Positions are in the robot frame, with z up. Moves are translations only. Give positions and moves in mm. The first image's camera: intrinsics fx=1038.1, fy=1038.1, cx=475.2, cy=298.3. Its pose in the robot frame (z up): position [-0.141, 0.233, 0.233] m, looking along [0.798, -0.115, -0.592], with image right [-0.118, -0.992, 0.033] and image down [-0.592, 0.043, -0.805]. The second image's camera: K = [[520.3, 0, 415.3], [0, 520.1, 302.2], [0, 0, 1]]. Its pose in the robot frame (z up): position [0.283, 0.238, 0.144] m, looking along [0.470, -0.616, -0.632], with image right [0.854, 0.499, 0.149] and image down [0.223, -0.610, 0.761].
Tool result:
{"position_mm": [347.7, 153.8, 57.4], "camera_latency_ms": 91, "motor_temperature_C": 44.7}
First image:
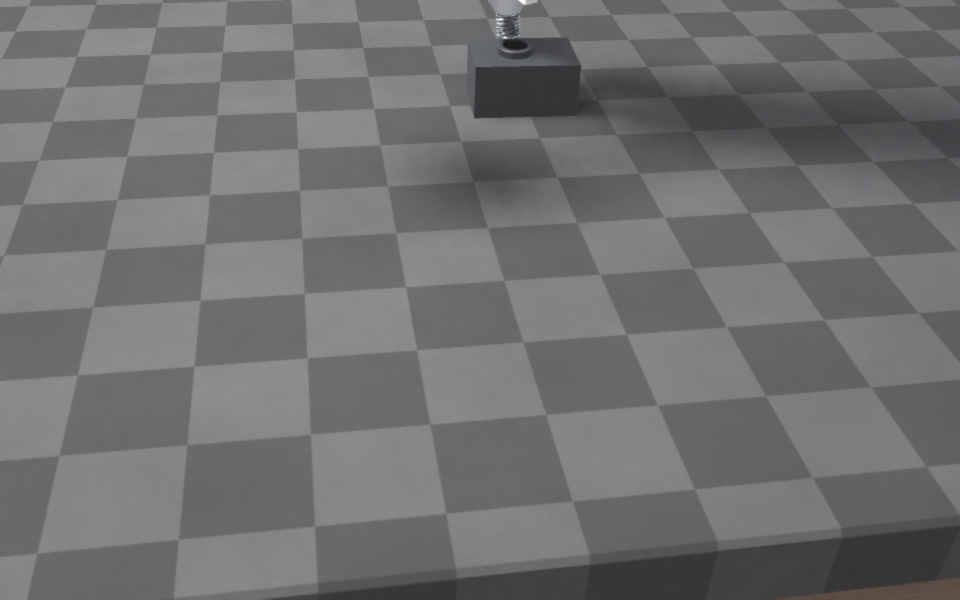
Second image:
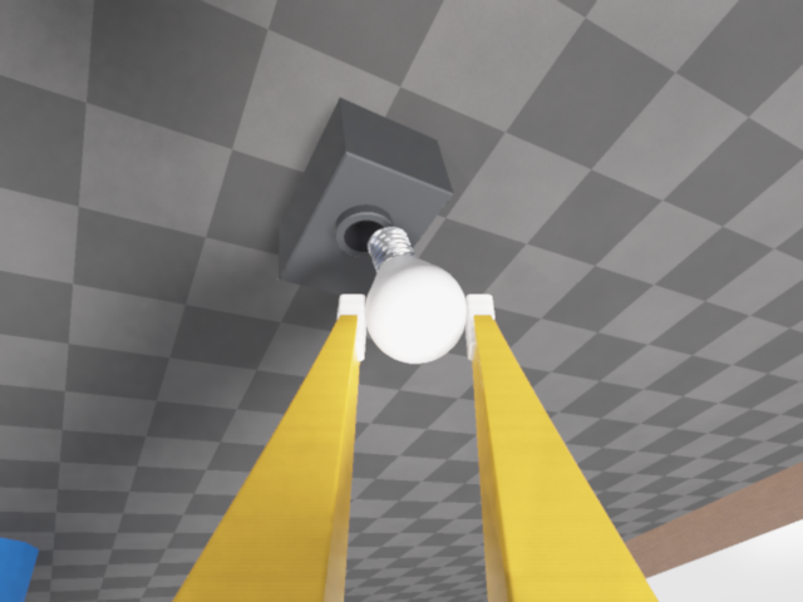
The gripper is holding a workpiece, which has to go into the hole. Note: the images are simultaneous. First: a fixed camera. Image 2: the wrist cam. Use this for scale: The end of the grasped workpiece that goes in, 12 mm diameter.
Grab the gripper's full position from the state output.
[347.7, 153.8, 57.4]
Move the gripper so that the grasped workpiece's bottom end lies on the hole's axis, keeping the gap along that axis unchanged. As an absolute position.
[342.3, 151.3, 57.4]
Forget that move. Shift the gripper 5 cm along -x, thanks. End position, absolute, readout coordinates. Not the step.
[297.7, 153.8, 57.4]
